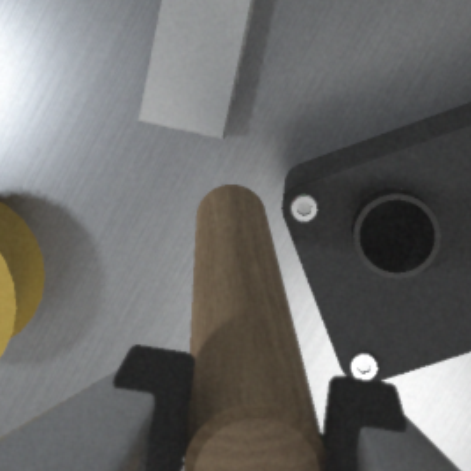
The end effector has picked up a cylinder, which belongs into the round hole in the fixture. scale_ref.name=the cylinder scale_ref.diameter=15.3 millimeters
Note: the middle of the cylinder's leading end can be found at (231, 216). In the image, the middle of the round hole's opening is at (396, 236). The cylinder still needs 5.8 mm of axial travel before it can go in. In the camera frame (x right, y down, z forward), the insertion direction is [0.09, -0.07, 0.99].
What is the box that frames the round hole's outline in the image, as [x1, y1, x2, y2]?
[359, 199, 434, 272]
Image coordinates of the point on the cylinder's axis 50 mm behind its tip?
(240, 314)
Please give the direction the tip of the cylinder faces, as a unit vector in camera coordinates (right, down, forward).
[-0.03, -0.15, 0.99]
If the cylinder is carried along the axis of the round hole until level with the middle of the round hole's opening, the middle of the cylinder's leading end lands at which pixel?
(233, 211)
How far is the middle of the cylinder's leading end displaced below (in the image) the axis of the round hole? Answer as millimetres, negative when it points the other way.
-4.9
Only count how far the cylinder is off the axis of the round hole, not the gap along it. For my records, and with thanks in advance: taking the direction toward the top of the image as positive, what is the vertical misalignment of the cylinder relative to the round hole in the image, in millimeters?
+4.9 mm
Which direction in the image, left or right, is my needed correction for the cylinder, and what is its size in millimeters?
Right, 36.5 mm
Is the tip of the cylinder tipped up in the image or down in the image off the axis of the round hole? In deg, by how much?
Up, 5 degrees
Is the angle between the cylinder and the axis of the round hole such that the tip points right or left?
Left
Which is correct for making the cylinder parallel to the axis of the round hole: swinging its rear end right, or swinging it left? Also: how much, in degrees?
Left, 7 degrees
